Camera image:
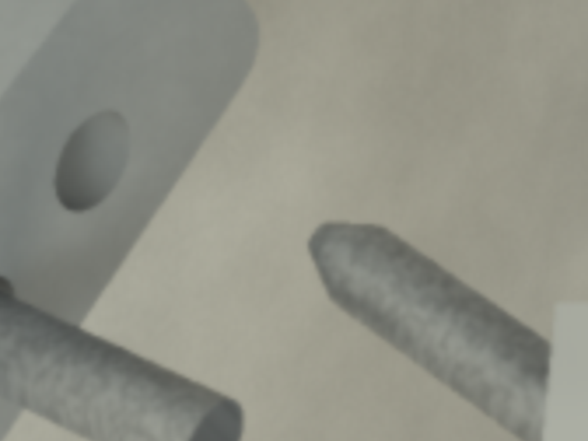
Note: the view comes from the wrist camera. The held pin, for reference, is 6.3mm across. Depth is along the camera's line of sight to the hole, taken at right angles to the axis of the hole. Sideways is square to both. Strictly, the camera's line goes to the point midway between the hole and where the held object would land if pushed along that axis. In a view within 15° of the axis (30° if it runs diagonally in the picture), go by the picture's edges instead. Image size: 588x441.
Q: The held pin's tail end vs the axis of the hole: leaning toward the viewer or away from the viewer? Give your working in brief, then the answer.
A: If it were straight, the held pin would be seen about 59° from end-on
It's seen about 68° from end-on
Its tail end leans 68 - 59 = 9° away from the viewer, so its tip points toward the viewer
Answer: Away
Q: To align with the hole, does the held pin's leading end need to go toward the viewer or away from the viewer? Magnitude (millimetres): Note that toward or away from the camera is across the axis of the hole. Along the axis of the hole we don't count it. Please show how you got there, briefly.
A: Tip at (318, 236), hole at (94, 160)
Gap along the axis ≈ 22.8 mm
Pushed straight in, it lands at (92, 146)
Its miss has a component of 7.2 px toward the viewer
Scale that way ≈ 7.87 px/mm
Offset = 7.2 / 7.87 = 0.9 mm
Answer: 0.9 mm away
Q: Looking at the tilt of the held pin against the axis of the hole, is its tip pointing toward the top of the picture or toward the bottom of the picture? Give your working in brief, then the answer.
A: Tip at (318, 236)
10 mm back along its center line: (423, 310)
If it were straight, that would be at (430, 280)
The difference has a component of 31.0 px toward the bottom of the picture
At about 14.84 px/mm, that's 31.0 / 14.84 = 2.1 mm
Its tail end leans asin(2.1 / 10) = 12° that way, so its tip points toward the top of the picture
Answer: Up
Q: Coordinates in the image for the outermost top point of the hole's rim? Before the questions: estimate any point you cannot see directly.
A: (116, 112)
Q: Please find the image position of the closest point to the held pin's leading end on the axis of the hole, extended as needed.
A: (319, 251)
